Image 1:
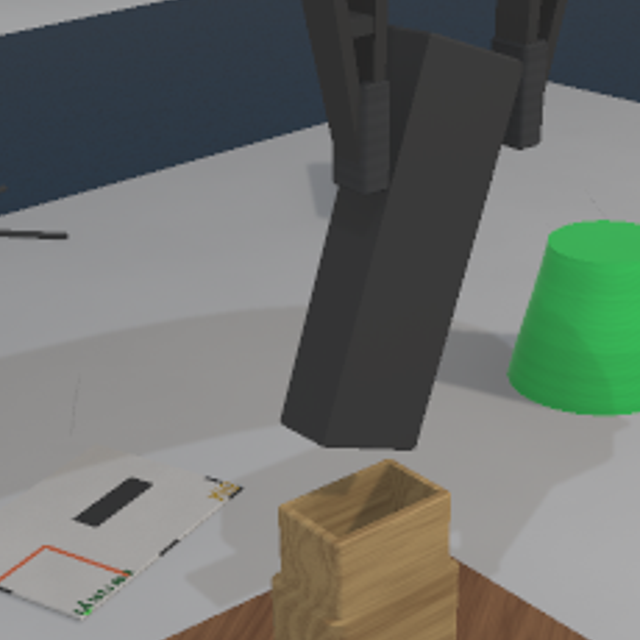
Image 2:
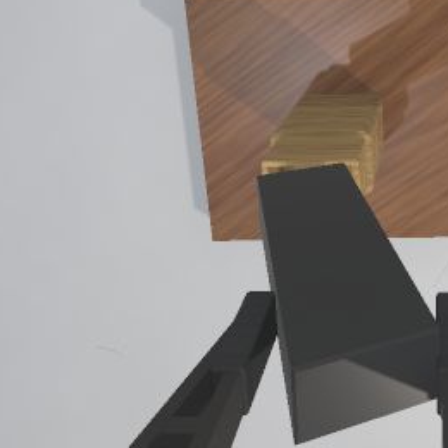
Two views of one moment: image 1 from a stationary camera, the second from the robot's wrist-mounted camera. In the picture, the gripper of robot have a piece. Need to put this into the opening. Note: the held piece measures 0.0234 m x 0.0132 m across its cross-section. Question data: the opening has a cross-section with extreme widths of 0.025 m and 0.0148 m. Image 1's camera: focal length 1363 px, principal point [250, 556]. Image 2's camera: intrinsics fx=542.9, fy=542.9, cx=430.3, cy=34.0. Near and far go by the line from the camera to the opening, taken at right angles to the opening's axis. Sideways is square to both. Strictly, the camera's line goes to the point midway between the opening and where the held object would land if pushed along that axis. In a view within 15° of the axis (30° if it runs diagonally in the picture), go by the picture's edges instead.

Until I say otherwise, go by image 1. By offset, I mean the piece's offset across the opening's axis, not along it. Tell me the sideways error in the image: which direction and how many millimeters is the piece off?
Left, 3 mm
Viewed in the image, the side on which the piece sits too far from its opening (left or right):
Left
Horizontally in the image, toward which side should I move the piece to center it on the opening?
The right.
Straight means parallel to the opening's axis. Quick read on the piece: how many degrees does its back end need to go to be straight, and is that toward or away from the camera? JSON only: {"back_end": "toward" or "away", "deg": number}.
{"back_end": "toward", "deg": 16}
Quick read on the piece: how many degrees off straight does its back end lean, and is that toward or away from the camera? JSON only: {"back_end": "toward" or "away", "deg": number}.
{"back_end": "away", "deg": 16}
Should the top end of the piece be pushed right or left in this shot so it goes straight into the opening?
Left.
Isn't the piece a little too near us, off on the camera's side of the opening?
No
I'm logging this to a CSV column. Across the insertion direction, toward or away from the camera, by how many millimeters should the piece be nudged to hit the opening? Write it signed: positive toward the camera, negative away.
4
